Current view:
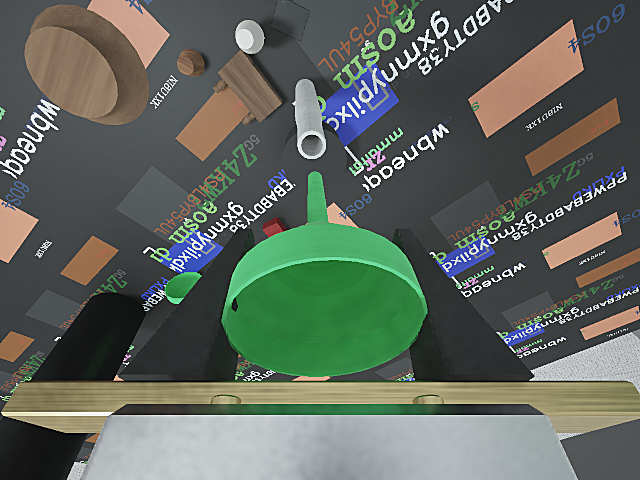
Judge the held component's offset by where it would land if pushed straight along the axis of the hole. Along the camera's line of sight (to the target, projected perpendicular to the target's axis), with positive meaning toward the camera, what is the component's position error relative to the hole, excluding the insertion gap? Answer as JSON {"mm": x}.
{"mm": -4.5}
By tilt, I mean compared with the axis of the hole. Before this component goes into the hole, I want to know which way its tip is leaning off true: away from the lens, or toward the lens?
Toward the lens
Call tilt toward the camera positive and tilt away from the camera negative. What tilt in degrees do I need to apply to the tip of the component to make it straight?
-3°
